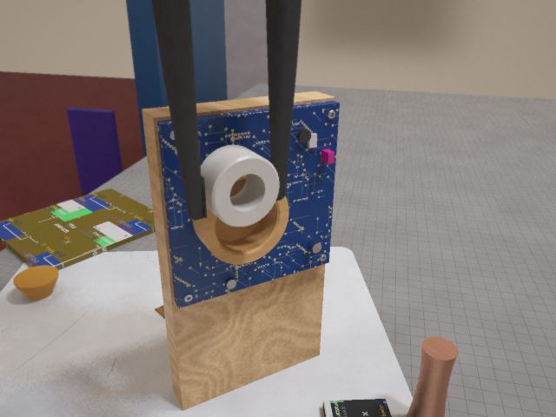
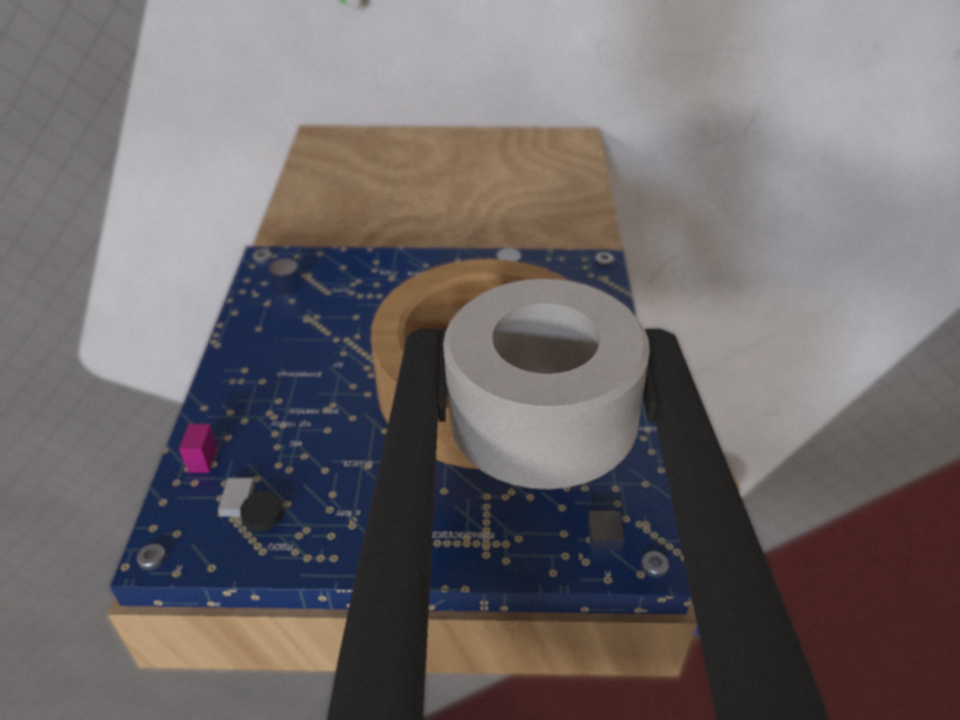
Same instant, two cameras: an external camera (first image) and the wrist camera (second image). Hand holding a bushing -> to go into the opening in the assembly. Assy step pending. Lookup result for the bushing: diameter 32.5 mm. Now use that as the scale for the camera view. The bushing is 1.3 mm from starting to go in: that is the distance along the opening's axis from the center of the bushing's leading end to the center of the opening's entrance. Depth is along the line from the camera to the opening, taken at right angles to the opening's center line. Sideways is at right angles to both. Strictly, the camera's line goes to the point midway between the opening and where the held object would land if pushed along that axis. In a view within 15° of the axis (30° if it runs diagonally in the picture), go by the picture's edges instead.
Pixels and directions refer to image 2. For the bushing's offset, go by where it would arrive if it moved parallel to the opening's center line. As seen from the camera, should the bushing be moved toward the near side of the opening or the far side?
far

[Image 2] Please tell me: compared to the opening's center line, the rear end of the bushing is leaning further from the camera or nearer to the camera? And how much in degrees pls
0.0°

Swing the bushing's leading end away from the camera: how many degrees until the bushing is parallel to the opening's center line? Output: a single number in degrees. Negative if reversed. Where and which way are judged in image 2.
0.0

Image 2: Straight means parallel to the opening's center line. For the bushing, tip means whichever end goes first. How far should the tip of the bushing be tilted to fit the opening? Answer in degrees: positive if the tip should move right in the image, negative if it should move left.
-1.7°

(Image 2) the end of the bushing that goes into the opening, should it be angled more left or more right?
left
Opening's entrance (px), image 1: (248, 222)
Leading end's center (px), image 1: (229, 179)
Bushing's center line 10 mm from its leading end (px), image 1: (239, 186)
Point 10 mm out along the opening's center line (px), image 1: (257, 230)
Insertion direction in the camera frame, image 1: [-0.49, -0.37, 0.79]
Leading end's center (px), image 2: (543, 414)
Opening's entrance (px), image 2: (488, 327)
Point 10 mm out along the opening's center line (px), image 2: (489, 287)
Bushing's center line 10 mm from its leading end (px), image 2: (544, 372)
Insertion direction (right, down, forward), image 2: [0.00, 0.74, 0.68]
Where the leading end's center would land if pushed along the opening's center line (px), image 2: (542, 419)
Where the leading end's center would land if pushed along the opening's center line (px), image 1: (228, 178)

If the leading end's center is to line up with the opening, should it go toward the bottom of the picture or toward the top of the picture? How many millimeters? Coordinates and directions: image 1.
9.7 mm down

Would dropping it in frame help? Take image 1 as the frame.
Yes

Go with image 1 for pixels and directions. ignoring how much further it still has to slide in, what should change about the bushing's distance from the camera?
make it farther

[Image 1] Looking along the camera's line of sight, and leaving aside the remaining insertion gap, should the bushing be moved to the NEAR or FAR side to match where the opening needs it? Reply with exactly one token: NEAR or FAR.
FAR
